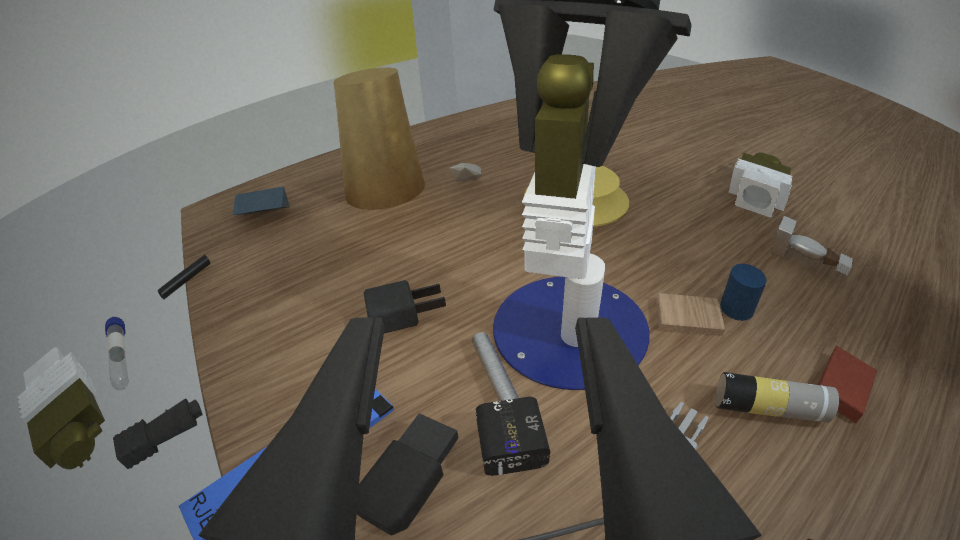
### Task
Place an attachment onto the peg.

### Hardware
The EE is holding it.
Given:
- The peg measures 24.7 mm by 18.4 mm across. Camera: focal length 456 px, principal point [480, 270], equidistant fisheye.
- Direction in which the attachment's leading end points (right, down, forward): [0.06, 0.79, 0.61]
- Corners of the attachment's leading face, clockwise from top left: [537, 231], [592, 238], [585, 280], [523, 272]
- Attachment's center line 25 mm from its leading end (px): [562, 209]

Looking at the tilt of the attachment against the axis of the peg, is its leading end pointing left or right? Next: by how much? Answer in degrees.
0 deg

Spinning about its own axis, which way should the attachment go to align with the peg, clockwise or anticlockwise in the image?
It should go clockwise.

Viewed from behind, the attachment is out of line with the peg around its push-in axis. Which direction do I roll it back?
Clockwise

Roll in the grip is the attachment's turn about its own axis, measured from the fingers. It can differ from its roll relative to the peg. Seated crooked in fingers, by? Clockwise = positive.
-18°
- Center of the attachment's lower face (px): [559, 254]
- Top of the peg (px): [586, 265]

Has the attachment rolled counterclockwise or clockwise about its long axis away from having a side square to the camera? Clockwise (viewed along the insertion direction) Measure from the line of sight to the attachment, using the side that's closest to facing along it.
Clockwise

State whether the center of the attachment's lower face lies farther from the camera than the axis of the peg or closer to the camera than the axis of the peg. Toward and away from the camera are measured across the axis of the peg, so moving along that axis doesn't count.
Farther

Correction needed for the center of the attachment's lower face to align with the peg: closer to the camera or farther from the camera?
Closer

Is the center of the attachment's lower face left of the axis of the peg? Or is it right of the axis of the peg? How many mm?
13 mm left
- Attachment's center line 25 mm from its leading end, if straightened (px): [562, 209]
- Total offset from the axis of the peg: 13 mm
